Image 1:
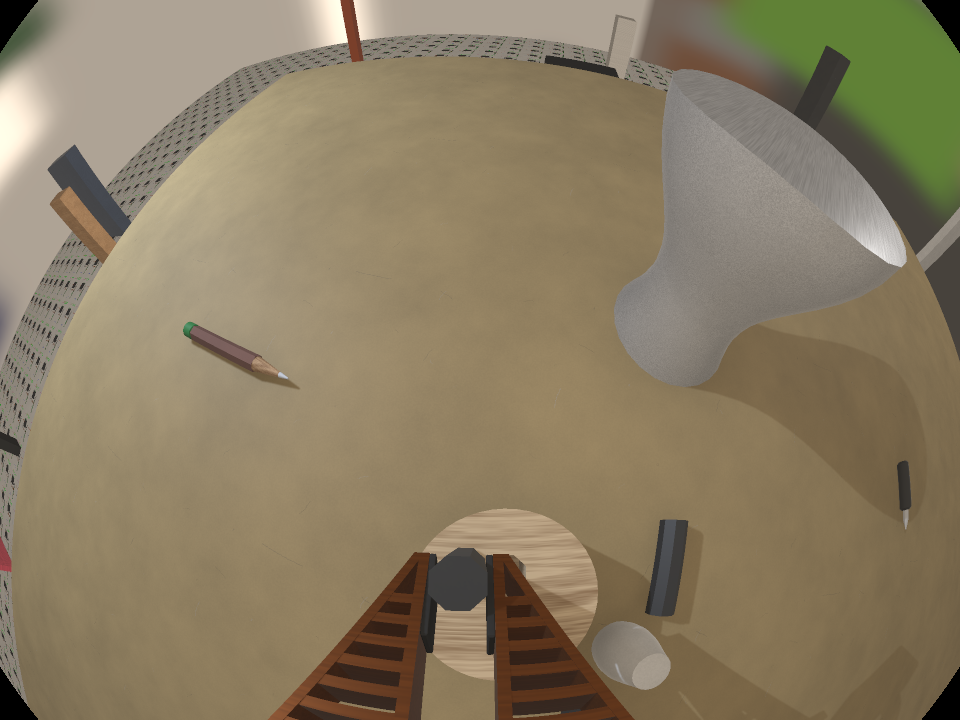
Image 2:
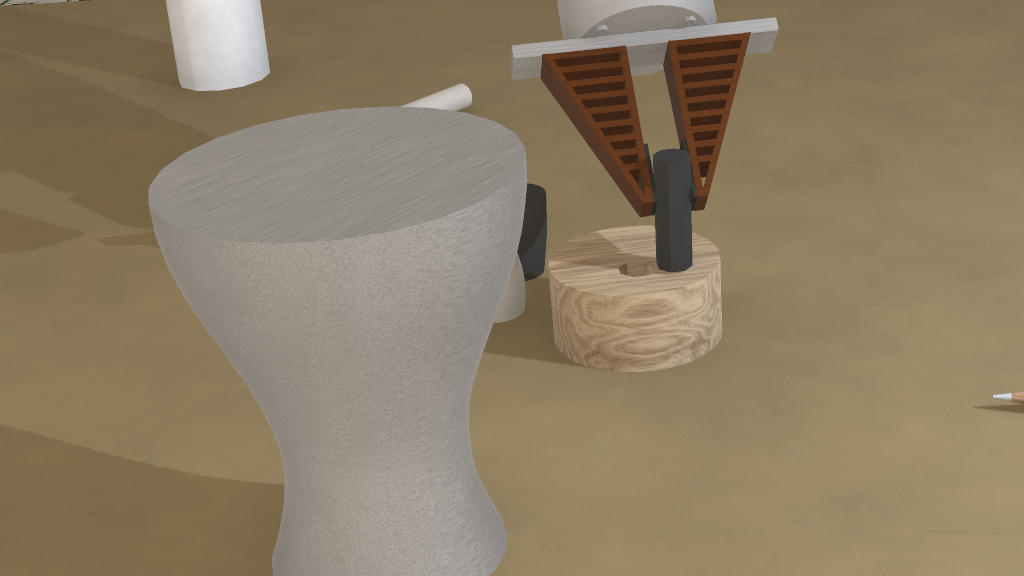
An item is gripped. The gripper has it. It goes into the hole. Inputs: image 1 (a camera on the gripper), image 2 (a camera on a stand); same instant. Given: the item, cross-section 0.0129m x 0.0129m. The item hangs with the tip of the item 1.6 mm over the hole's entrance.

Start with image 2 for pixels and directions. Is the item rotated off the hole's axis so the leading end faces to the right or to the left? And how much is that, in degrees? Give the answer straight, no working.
1° left
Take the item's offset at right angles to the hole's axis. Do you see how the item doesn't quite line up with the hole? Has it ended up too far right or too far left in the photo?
It's ended up too far right.
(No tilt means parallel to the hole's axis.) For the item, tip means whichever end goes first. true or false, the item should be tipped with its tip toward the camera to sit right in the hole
true
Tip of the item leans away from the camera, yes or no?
Yes
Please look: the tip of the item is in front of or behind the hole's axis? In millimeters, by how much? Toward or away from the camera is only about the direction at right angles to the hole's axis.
1.2 mm in front
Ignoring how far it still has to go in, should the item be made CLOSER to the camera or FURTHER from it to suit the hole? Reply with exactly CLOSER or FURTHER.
FURTHER
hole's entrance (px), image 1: x=505, y=574
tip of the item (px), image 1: x=465, y=565
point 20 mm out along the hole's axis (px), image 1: x=510, y=585
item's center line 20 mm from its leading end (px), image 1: x=462, y=572
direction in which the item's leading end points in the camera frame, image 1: [0.00, 0.47, 0.88]
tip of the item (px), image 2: x=674, y=264
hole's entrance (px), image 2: x=637, y=268
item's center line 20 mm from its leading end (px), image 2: x=673, y=216
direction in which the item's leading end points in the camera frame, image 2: [0.07, 0.89, 0.46]
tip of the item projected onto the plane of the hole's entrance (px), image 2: x=674, y=268
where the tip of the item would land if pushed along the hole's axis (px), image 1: x=465, y=565
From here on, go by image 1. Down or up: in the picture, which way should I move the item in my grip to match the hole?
down
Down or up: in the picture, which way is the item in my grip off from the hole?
up
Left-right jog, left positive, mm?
-13.6 mm
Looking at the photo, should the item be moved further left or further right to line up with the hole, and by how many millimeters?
Further right, 13.6 mm
